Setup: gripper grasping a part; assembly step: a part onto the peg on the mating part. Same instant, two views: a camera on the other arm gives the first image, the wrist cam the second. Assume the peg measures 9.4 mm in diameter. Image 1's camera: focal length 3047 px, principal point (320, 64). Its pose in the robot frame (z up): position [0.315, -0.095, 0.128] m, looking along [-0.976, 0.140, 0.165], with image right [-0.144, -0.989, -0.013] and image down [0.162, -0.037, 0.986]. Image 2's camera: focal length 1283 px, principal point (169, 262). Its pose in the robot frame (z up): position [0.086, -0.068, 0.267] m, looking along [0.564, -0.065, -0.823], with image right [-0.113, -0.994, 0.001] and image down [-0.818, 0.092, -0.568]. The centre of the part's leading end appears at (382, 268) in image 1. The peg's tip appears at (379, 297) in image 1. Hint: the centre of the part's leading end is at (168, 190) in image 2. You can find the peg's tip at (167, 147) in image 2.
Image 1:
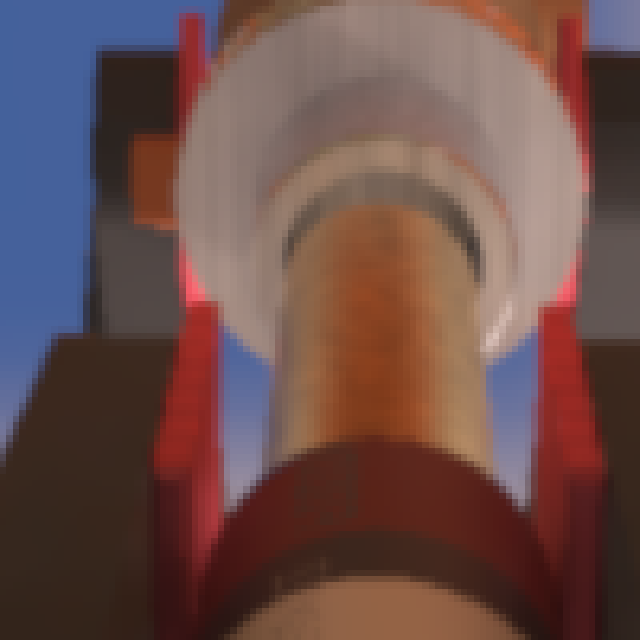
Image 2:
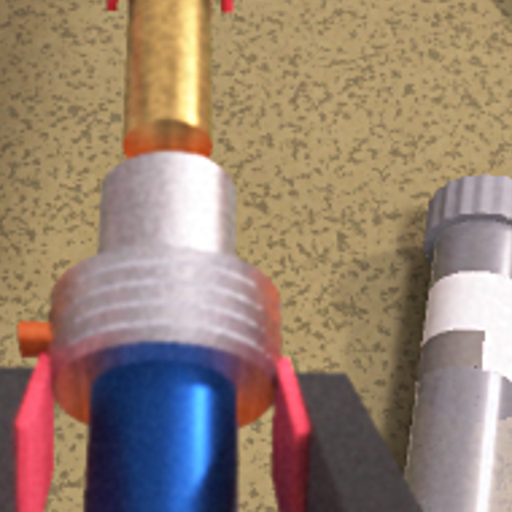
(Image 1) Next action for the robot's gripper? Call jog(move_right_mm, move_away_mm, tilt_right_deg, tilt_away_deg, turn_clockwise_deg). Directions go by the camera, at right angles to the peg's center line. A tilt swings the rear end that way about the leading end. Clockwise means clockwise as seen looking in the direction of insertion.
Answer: jog(-0.1, -0.2, 0, 0, 0)
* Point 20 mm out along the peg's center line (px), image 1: (379, 194)
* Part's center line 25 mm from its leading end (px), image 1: (379, 151)
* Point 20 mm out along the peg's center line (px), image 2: (164, 313)
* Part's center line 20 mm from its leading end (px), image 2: (164, 365)
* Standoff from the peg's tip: 5.7 mm
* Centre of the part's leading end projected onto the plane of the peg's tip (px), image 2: (168, 146)
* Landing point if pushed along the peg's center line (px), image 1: (382, 300)
